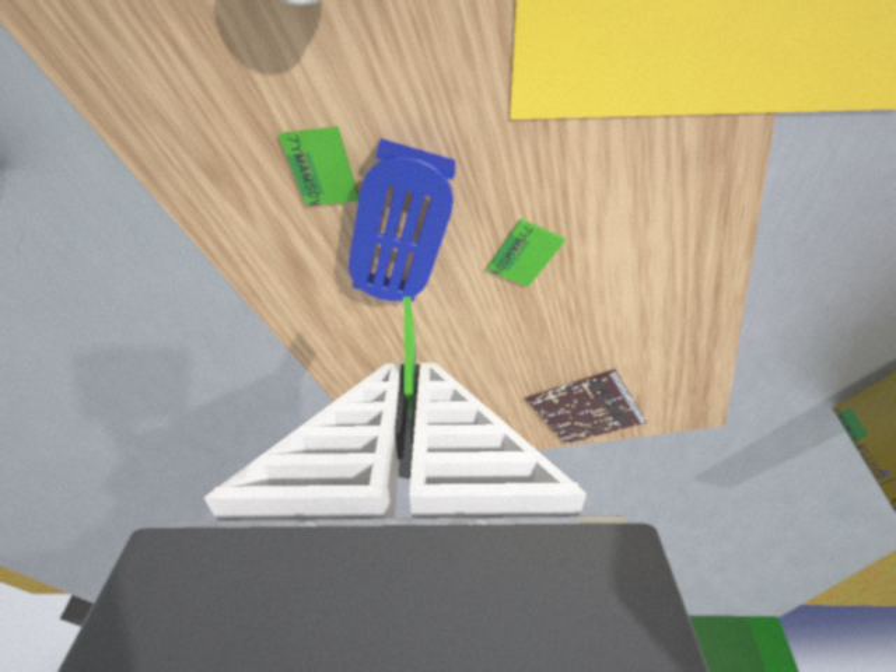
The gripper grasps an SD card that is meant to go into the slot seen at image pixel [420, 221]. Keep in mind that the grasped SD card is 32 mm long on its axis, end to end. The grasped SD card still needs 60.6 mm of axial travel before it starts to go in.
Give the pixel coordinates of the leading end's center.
(409, 317)
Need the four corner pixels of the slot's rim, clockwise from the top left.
(424, 196), (430, 197), (416, 245), (411, 243)
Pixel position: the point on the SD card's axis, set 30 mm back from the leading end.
(411, 403)
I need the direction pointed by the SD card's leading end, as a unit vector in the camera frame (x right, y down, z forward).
[-0.06, -0.87, 0.50]
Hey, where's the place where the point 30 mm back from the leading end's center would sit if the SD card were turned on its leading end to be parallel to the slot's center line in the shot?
(400, 392)
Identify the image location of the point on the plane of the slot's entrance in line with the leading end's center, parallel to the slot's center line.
(423, 213)
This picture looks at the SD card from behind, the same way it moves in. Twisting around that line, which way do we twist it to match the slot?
Clockwise.
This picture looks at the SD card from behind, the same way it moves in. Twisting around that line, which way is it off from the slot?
Counterclockwise.
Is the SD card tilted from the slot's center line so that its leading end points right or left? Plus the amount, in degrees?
Left, 7.2°
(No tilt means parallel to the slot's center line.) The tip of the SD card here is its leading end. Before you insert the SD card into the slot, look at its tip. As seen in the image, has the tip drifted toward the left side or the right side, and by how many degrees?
The left side, 7.2 degrees
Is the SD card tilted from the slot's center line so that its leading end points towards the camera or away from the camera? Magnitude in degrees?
Towards, 11.7°
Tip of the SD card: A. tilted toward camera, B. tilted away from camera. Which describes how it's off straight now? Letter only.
A
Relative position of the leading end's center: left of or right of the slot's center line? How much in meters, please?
Right, 0.001 m
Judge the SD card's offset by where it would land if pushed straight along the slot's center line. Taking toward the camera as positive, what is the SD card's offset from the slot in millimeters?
4 mm
